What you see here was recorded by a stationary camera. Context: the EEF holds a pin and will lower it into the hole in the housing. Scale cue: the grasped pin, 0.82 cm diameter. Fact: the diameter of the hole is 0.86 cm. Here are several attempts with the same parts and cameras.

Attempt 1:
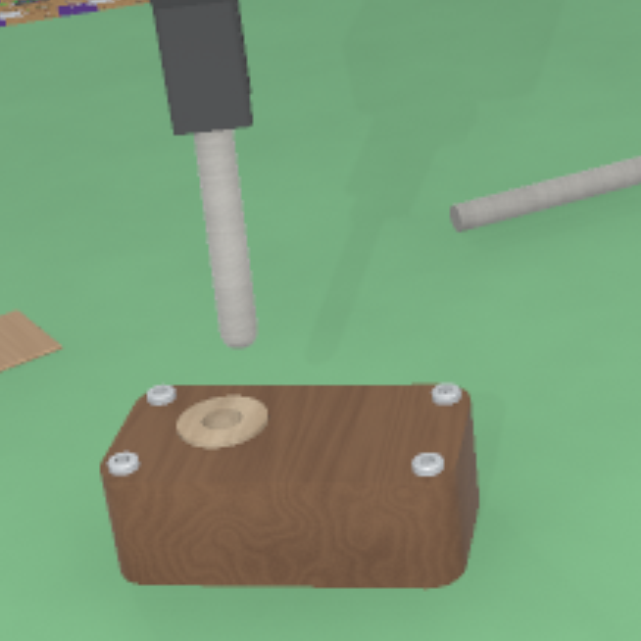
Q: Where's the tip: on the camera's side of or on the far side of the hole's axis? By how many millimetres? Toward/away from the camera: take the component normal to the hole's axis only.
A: 11.8 mm to the far side
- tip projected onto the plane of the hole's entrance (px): [247, 387]
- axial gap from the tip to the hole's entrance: 9.9 mm

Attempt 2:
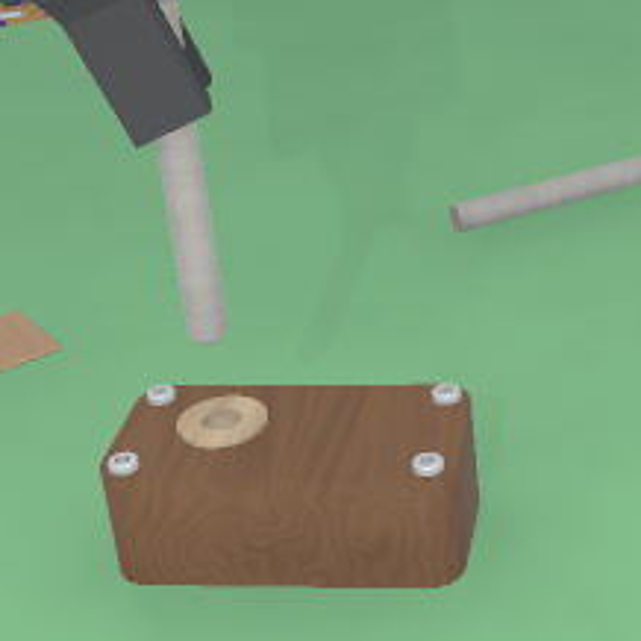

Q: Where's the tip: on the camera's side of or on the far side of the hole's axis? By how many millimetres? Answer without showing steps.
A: 0.0 mm
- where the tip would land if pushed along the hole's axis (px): [222, 419]
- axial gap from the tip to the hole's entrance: 18.5 mm

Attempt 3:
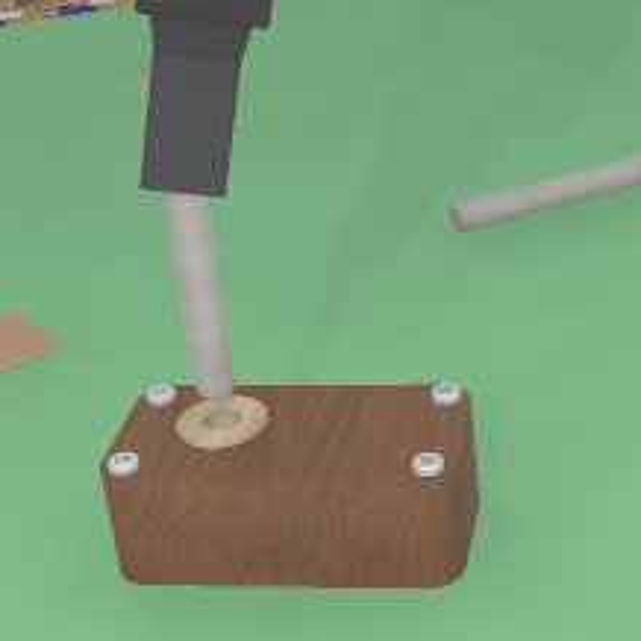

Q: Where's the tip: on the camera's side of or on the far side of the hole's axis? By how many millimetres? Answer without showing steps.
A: 0.0 mm
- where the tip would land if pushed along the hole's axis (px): [221, 419]
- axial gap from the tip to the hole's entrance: 5.4 mm

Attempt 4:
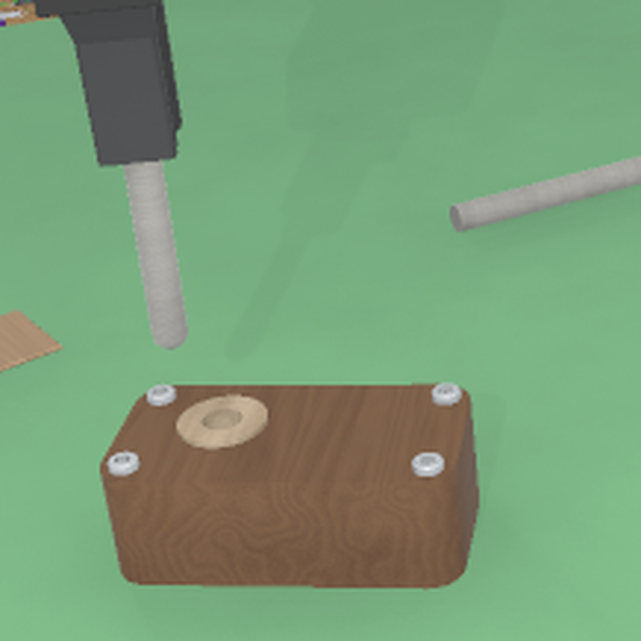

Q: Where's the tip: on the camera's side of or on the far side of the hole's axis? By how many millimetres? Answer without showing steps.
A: 33.5 mm to the far side
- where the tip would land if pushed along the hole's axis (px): [173, 353]
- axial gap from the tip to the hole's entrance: 1.9 mm

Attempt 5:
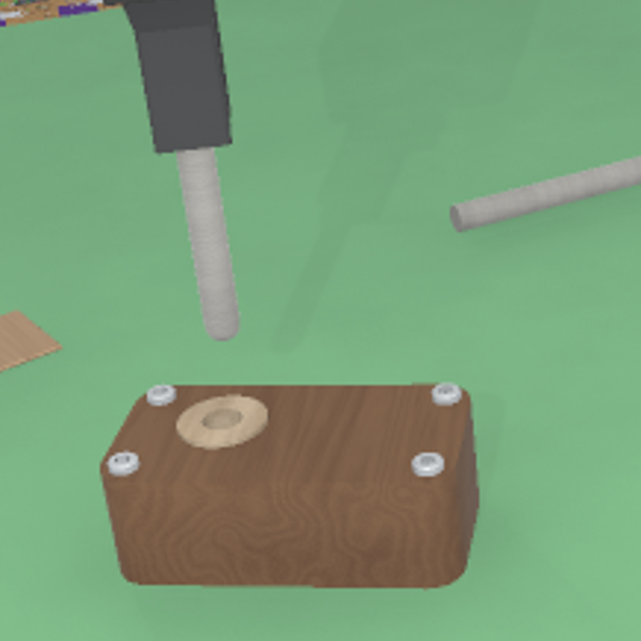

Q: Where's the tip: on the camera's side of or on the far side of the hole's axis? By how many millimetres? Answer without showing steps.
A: 34.2 mm to the far side
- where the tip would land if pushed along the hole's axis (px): [225, 343]
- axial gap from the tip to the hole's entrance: 1.1 mm

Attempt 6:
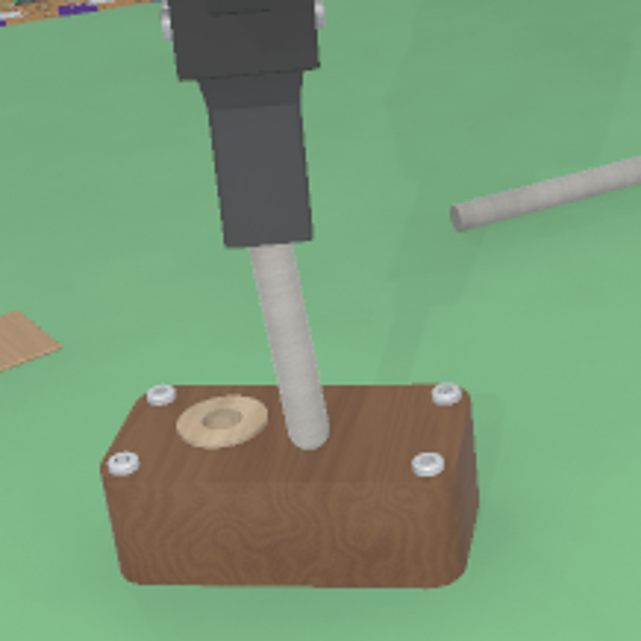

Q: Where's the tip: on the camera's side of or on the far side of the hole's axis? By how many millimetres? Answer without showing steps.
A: 21.1 mm to the camera's side
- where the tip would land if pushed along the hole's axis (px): [313, 457]
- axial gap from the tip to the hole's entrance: 2.8 mm

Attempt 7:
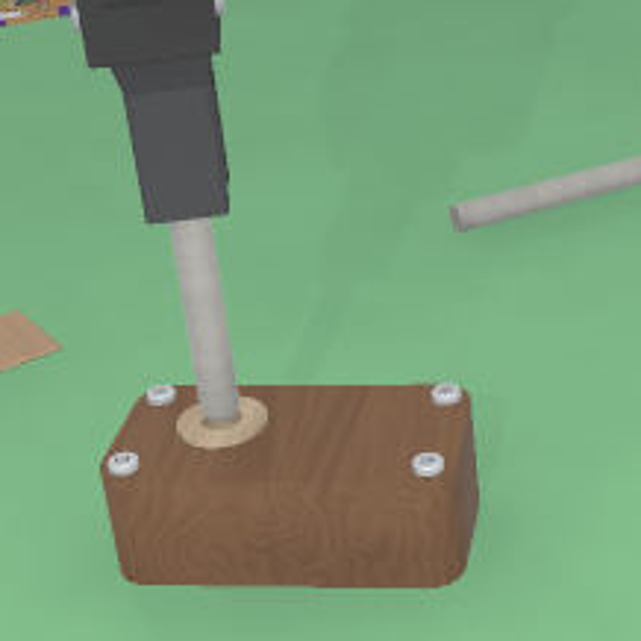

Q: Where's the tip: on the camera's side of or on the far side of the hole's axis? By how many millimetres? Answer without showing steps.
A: 0.0 mm
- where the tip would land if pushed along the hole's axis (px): [222, 419]
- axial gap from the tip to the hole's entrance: 0.1 mm

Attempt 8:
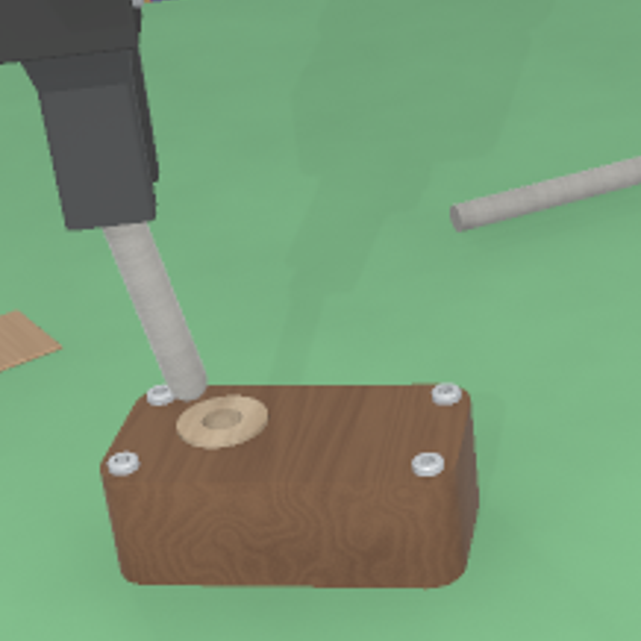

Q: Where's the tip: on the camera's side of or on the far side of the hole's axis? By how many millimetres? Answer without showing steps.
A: 5.6 mm to the camera's side
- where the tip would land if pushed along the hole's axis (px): [200, 436]
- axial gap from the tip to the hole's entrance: 10.1 mm
